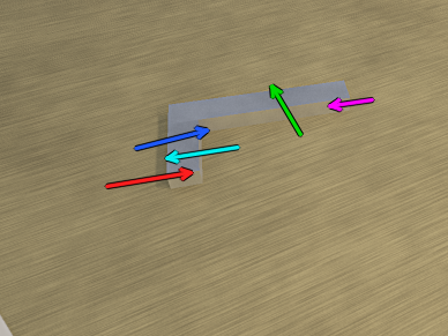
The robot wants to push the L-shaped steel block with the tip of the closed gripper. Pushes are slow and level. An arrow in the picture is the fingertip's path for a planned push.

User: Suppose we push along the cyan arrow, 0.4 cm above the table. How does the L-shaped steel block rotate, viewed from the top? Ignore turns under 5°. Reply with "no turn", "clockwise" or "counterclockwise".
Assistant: clockwise

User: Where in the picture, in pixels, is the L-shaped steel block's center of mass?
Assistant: [242, 118]

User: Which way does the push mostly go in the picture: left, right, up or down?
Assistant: left

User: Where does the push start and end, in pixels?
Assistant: From [237, 147] to [167, 158]
